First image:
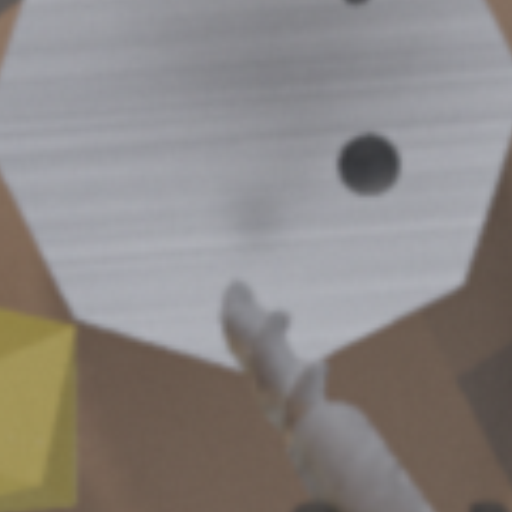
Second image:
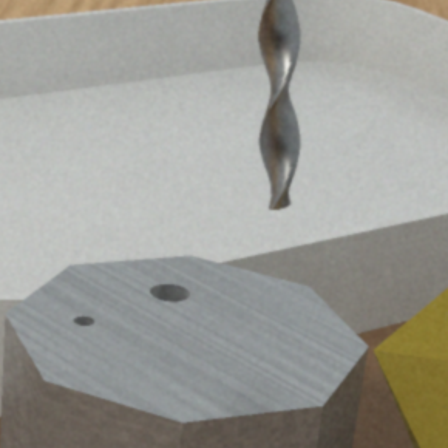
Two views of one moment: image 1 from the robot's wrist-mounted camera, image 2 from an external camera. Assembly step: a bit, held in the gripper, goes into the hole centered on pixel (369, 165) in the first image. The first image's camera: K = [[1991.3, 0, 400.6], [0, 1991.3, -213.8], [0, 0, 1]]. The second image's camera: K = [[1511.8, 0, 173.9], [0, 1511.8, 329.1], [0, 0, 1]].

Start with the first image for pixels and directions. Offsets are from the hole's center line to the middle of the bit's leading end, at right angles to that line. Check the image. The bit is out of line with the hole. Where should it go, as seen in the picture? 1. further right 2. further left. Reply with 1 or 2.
1
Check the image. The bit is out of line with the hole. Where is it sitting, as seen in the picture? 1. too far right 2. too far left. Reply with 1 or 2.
2
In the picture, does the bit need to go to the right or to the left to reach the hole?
It needs to go to the right.
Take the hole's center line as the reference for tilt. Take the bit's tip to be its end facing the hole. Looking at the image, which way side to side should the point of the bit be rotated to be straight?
Right
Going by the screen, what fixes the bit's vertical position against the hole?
Bring it higher
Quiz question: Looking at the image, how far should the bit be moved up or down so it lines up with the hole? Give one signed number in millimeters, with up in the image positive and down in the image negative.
+10.1 mm
